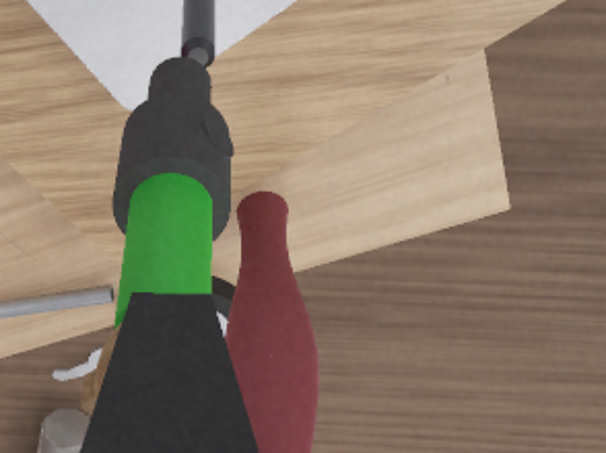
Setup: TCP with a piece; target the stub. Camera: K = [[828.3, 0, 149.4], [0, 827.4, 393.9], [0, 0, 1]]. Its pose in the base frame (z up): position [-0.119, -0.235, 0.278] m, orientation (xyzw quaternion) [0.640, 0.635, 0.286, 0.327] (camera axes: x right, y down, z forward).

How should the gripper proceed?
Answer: Swing the piece's rear end 3° away from the camera, pivoting on its leading end. Shift the piece 3.5 mm right. Then push it straight on.

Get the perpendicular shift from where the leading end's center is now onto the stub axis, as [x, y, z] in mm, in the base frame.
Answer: [0.1, 3.5, 0.0]

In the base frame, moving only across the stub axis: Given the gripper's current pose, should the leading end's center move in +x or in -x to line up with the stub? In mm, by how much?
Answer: +x, 0.1 mm

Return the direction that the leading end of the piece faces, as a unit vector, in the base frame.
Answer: [0.05, 0.01, -1.00]

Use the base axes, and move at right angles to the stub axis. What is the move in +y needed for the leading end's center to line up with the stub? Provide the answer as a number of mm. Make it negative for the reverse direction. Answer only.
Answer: 3.5
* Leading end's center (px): (180, 85)
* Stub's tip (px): (198, 57)
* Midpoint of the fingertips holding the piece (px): (170, 363)
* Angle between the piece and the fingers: 3°
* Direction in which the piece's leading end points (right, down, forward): [0.06, -0.75, 0.66]
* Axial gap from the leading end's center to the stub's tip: 11.3 mm
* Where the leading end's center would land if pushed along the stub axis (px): (181, 57)
